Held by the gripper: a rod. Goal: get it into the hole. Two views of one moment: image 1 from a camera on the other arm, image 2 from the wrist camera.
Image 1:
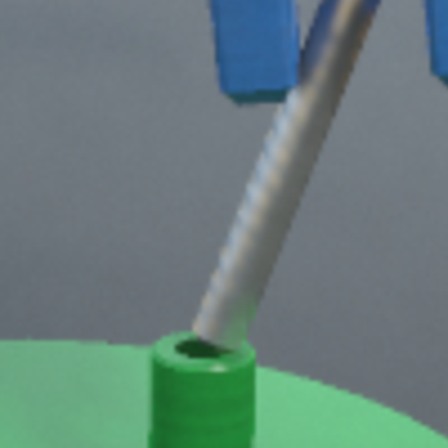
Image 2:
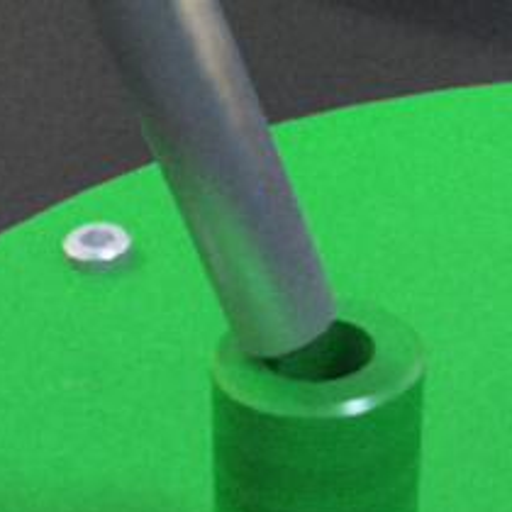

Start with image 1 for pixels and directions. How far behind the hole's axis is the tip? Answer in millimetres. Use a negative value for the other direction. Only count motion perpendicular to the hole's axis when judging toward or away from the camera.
-0.5

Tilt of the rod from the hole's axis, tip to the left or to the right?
Left
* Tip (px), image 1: [214, 343]
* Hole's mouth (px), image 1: [203, 348]
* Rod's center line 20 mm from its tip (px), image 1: [292, 148]
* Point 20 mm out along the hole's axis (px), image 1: [206, 139]
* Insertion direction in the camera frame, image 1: [-0.06, 0.92, 0.39]
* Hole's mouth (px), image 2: [317, 349]
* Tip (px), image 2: [292, 333]
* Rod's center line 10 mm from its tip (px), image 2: [217, 156]
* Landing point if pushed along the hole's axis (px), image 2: [292, 346]
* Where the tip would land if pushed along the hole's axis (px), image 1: [214, 350]
